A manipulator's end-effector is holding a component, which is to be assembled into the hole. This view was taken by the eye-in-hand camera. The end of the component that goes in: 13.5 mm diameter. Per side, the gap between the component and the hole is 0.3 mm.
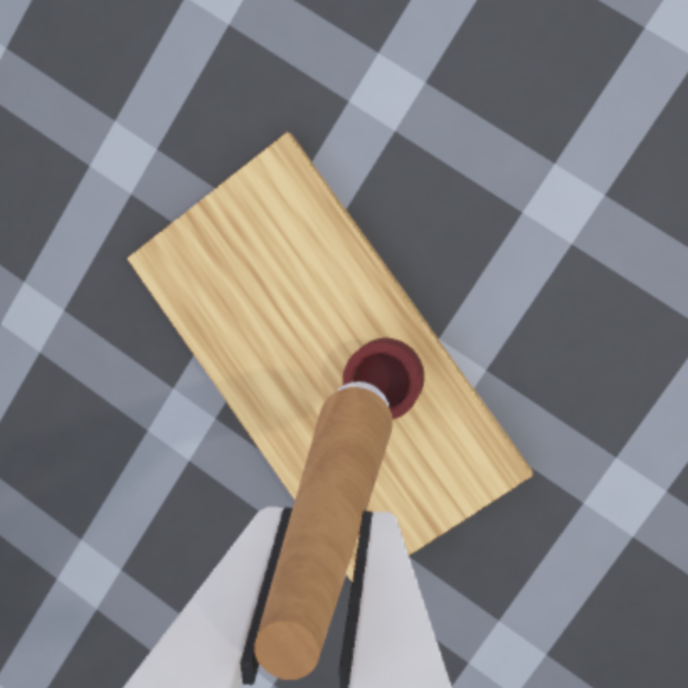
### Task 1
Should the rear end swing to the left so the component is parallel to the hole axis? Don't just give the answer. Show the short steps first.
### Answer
Tip at [359, 409]
50 mm back along its center line: [325, 521]
If it were straight, that would be at [296, 483]
The difference has a component of 28.6 px to the right
At about 5.92 px/mm, that's 28.6 / 5.92 = 4.8 mm
Its rear end leans asin(4.8 / 50) = 6° that way, so its tip points to the left
Final answer: Yes
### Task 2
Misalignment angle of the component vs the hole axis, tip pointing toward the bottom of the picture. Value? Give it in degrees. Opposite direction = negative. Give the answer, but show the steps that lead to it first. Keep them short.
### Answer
Tip at [359, 409]
50 mm back along its center line: [325, 521]
If it were straight, that would be at [296, 483]
The difference has a component of 37.3 px toward the bottom of the picture
At about 5.99 px/mm, that's 37.3 / 5.99 = 6.2 mm
Its rear end leans asin(6.2 / 50) = 7° that way, so its tip points toward the top of the picture
Final answer: -7
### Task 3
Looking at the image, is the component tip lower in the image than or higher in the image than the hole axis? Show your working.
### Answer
Tip at [359, 409], hole at [380, 382]
Gap along the axis ≈ 16.2 mm
Pushed straight in, it lands at [373, 393]
Its miss has a component of 11.8 px toward the bottom of the picture
Scale that way ≈ 4.06 px/mm
Offset = 11.8 / 4.06 = 2.9 mm
Final answer: Lower
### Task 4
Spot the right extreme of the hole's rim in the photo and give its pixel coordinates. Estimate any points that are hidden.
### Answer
[409, 383]
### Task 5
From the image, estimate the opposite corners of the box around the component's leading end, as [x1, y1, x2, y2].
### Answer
[331, 382, 387, 436]
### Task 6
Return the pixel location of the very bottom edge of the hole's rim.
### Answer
[380, 410]
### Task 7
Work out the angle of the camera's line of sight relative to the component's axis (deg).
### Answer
22 degrees
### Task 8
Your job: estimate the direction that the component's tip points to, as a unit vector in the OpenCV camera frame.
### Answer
[0.08, -0.18, 0.98]
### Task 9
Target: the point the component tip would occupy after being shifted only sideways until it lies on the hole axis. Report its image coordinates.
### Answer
[367, 397]
